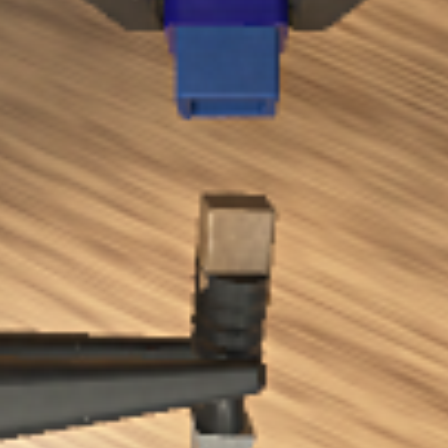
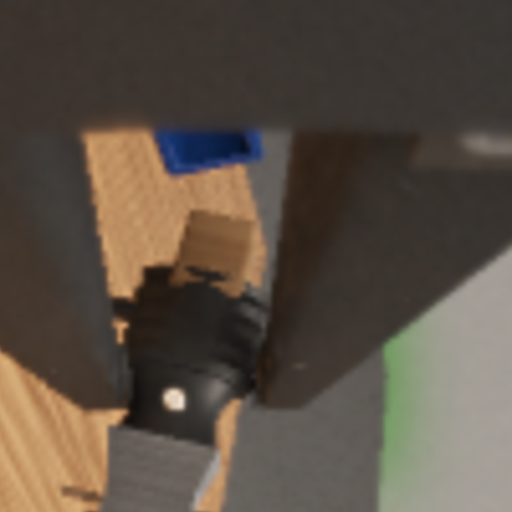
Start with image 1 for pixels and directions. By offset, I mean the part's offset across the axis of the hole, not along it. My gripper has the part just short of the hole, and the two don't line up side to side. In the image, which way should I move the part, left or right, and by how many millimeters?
Left, 1 mm

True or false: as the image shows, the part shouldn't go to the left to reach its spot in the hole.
False

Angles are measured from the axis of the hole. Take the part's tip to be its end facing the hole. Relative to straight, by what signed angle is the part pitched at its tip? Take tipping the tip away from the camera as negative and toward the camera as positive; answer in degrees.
+21.3°

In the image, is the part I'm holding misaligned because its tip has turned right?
Yes

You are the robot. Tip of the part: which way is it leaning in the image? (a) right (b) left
a

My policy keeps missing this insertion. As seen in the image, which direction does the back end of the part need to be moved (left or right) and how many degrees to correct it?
Right, 5.1 degrees
